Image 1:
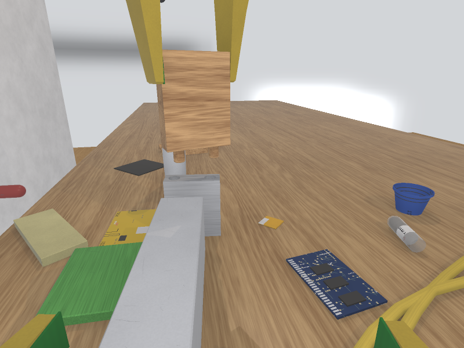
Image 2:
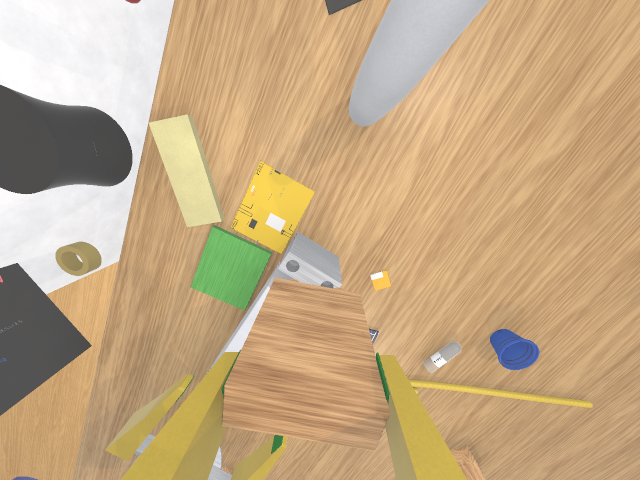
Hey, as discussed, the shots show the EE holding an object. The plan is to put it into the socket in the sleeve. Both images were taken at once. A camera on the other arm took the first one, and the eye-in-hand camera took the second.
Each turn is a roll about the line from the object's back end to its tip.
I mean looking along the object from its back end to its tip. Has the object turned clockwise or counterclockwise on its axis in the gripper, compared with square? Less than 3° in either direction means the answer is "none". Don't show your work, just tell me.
Clockwise
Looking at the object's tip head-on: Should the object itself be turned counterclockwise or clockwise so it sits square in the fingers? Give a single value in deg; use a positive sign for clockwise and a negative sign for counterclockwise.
+11
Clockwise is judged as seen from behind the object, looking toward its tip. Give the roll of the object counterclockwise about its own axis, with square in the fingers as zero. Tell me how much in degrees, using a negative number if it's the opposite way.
-11
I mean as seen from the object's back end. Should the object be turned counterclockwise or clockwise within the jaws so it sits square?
Counterclockwise
